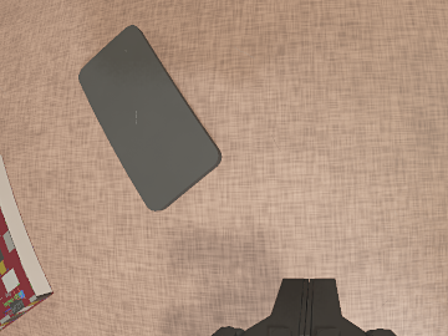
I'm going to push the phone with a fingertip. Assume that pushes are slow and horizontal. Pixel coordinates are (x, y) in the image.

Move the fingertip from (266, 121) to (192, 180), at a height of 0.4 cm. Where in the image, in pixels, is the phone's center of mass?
(140, 112)

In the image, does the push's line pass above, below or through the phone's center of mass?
Below it

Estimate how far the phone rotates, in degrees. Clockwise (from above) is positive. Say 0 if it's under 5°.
22
